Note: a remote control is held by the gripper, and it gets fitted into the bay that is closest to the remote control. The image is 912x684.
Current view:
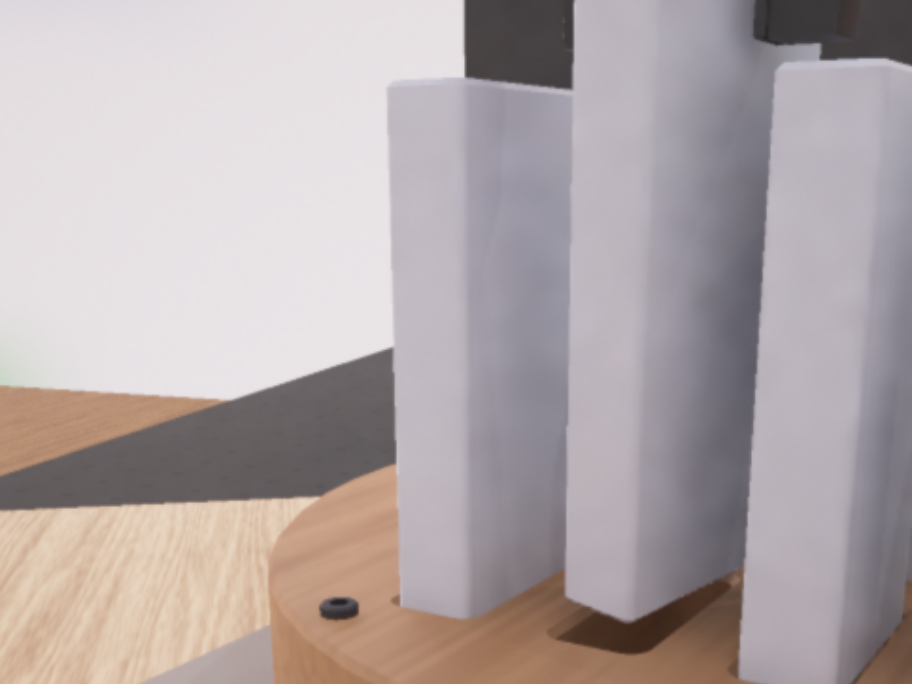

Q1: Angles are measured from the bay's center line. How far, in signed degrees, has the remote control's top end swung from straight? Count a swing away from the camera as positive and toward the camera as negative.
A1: -5°
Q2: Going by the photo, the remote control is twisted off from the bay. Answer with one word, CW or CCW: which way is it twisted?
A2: CW
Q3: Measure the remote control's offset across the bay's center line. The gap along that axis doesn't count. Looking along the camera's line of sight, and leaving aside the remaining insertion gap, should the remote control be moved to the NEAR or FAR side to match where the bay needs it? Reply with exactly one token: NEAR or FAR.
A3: NEAR
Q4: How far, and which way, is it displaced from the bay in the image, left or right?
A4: 4.0 mm right
